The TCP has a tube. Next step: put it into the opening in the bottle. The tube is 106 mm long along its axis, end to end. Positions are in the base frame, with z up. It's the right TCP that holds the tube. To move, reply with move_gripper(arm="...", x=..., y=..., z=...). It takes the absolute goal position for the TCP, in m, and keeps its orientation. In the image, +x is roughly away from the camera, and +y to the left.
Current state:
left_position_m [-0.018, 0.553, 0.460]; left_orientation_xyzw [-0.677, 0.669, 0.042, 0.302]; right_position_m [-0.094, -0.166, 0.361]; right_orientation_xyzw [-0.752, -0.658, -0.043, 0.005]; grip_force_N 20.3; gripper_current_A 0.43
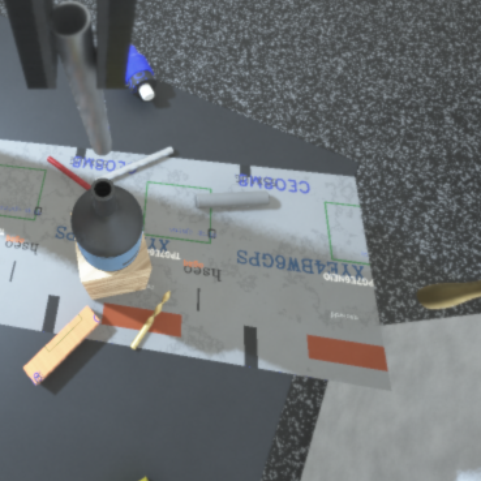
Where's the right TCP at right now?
[-0.094, -0.166, 0.361]
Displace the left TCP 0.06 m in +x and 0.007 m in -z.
move_gripper(arm="left", x=0.042, y=0.553, z=0.453)
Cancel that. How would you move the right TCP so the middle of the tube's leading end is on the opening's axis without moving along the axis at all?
move_gripper(arm="right", x=-0.094, y=-0.164, z=0.361)
